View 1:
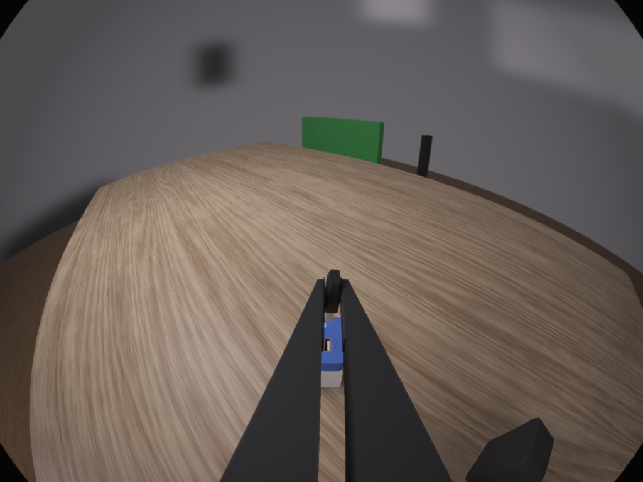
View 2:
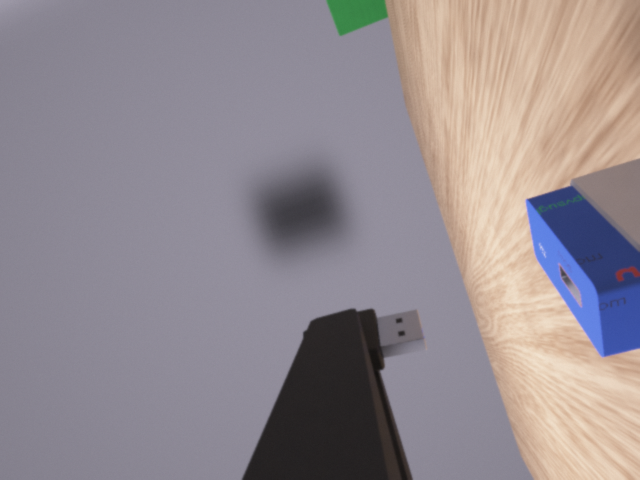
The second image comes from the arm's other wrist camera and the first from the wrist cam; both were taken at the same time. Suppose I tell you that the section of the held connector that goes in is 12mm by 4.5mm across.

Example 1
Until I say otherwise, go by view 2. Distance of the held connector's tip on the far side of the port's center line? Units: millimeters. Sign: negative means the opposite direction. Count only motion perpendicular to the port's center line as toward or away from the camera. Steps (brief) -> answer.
View 2: tip at (422, 328), port at (569, 284)
View 1: tip at (328, 314), port at (327, 345)
Let g be the gap along the axis, d the offset away from view 2's camera, and s the offset downward in view 2
s ≈ 1.3 mm
In view 2 it looks 38.7 mm out along the axis: 0.97 g + 0.23 d = 38.7
In view 1 it looks 0.1 mm across the axis (right is positive): -0.69 d - 0.72 s = 0.1
Solving: g = 40.3 mm, d = -1.5 mm
=> -1.5
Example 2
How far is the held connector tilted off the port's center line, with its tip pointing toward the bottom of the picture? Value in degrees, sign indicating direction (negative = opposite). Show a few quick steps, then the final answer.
Tip at (422, 328)
10 mm back along its center line: (386, 335)
If it were straight, that would be at (387, 338)
The difference has a component of 2.3 px toward the top of the picture
At about 3.68 px/mm, that's 2.3 / 3.68 = 0.6 mm
Its tail end leans asin(0.6 / 10) = 3° that way, so its tip points toward the bottom of the picture
=> 3
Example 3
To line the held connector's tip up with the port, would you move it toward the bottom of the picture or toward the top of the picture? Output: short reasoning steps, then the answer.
Tip at (422, 328), port at (569, 284)
Gap along the axis ≈ 40.1 mm
Pushed straight in, it lands at (573, 288)
Its miss has a component of 5.0 px toward the bottom of the picture
Scale that way ≈ 3.95 px/mm
Offset = 5.0 / 3.95 = 1.3 mm
=> up
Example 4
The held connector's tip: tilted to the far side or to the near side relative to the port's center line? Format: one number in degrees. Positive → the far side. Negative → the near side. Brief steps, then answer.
If it were straight, the held connector would be seen about 93° from end-on
It's seen about 90° from end-on
Its tail end leans 93 - 90 = 3° to the near side, so its tip points to the far side
=> 3
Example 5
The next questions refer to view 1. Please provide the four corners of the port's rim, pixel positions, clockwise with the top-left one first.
(324, 338), (330, 338), (330, 351), (324, 351)
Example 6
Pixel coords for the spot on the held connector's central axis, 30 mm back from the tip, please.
(334, 281)
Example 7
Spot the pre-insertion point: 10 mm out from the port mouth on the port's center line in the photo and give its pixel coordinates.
(327, 338)
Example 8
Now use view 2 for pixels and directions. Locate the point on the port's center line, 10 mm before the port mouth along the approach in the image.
(531, 294)
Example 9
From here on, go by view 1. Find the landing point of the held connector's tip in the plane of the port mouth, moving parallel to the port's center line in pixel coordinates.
(327, 347)
